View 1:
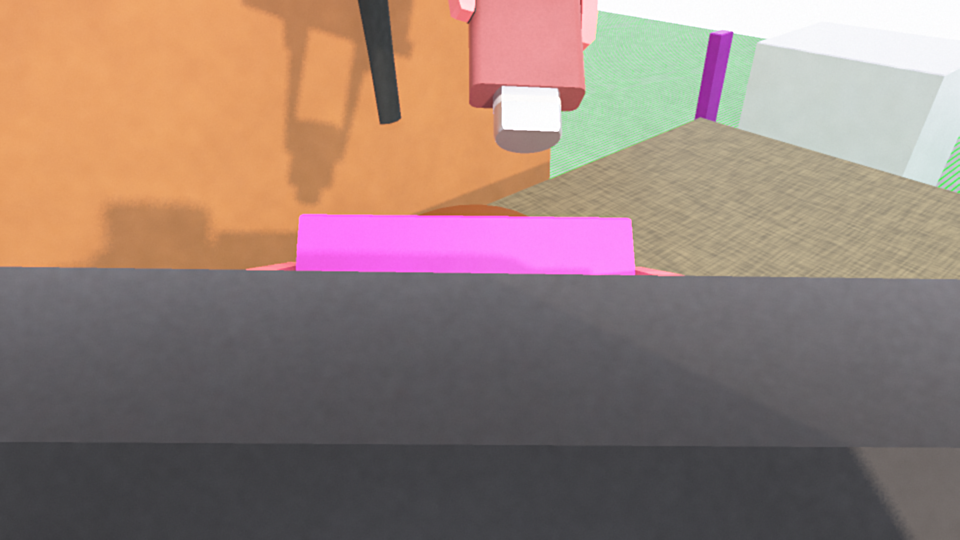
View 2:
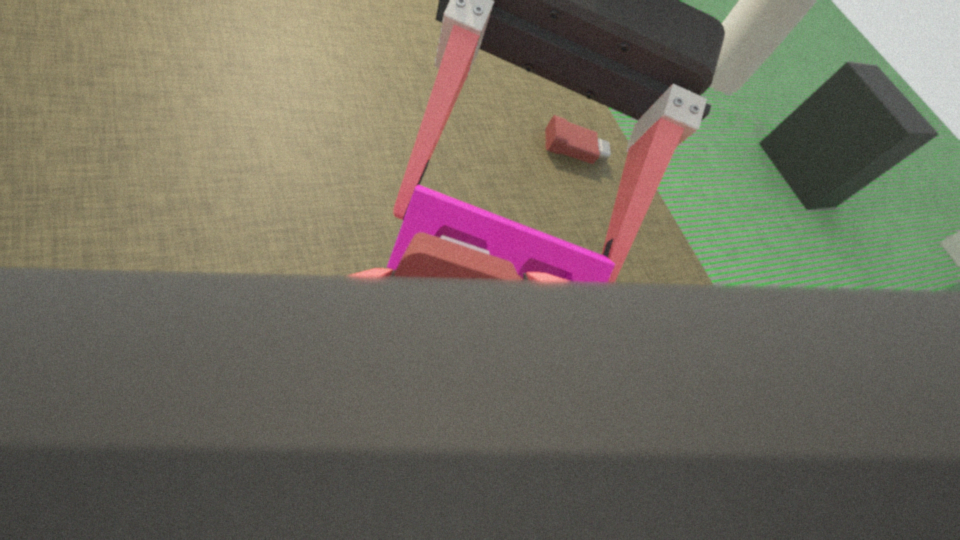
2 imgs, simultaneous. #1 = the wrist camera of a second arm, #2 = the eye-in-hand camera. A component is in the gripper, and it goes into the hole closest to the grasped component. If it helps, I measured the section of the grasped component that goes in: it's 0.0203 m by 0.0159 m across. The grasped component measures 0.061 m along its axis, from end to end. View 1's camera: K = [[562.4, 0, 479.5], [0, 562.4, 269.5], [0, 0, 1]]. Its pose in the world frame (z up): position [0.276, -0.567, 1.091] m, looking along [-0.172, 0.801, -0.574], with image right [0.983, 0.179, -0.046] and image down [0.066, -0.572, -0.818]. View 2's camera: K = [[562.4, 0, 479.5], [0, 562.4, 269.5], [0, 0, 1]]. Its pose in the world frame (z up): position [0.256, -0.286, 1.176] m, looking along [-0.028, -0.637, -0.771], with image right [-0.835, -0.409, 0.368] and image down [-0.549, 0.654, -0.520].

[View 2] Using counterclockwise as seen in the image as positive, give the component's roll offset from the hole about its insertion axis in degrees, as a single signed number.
2
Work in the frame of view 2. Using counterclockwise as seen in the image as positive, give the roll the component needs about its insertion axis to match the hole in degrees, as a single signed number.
-2
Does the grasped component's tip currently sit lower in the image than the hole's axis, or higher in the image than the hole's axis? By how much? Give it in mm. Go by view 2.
1.9 mm higher
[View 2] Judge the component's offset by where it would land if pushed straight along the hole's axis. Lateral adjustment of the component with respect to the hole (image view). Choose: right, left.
Left
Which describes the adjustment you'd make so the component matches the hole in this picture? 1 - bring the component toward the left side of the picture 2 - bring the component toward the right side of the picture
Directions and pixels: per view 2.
1
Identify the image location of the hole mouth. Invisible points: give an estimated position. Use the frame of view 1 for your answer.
[529, 235]
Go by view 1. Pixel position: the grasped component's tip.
[527, 138]
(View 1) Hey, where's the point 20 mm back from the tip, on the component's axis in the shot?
[525, 79]
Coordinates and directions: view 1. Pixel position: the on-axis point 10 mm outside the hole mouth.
[528, 202]
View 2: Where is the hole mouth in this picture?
[459, 248]
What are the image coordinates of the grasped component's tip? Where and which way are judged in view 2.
[460, 258]
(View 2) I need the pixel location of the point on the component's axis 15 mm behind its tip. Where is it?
[460, 267]
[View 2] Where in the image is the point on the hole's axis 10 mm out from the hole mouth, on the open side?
[459, 253]
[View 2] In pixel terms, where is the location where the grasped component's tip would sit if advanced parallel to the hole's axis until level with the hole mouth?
[460, 243]
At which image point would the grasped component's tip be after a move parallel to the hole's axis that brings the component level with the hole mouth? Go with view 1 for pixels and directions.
[530, 233]
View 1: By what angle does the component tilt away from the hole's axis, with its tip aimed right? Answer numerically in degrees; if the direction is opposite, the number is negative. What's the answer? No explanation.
0
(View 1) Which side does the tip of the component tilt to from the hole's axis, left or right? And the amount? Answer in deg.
0 degrees
